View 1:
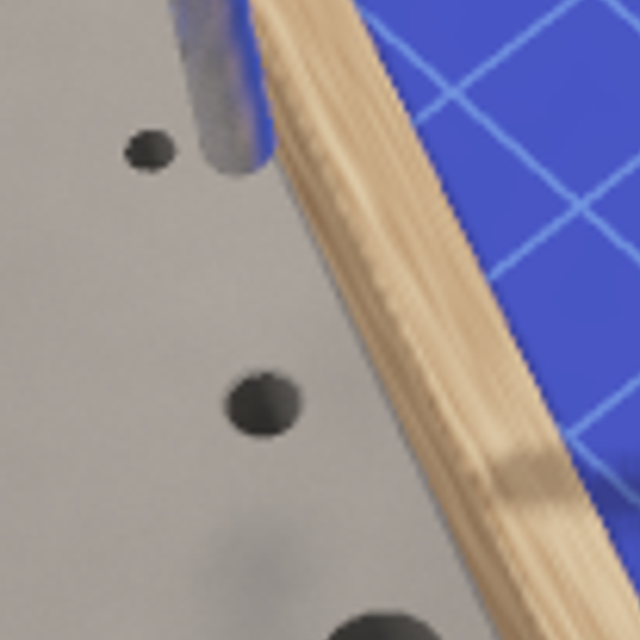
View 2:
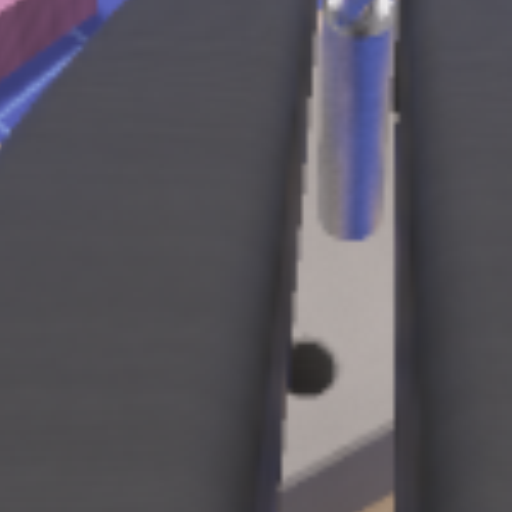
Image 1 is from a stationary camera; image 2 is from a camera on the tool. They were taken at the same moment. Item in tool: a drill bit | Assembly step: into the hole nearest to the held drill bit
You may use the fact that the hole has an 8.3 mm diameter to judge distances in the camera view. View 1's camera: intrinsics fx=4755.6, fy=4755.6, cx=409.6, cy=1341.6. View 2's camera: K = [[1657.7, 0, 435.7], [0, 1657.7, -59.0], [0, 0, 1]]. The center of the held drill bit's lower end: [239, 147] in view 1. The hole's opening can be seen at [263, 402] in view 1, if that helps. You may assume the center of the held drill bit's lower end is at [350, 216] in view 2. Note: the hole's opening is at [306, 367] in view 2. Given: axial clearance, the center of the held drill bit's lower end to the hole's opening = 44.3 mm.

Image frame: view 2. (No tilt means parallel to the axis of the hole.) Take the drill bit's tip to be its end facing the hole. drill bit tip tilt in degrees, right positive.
5
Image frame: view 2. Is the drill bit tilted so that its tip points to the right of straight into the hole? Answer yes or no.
yes
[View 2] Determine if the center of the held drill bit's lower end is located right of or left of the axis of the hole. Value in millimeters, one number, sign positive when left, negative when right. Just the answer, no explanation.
-1.8
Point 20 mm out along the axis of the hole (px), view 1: [247, 297]
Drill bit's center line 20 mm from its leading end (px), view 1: [216, 36]
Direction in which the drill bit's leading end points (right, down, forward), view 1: [0.08, 0.31, 0.95]
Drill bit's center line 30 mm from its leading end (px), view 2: [356, 71]
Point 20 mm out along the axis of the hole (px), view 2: [318, 302]
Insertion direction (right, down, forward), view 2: [-0.14, 0.63, 0.77]
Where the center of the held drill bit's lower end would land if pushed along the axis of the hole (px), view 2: [318, 374]
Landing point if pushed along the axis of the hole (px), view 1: [274, 390]
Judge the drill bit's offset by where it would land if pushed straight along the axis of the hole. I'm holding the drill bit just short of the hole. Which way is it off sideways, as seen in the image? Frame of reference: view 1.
Right.
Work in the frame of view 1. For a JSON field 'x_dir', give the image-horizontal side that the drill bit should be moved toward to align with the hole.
left
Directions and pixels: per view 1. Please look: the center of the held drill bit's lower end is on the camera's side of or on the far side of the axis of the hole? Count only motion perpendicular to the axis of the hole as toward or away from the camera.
Far side
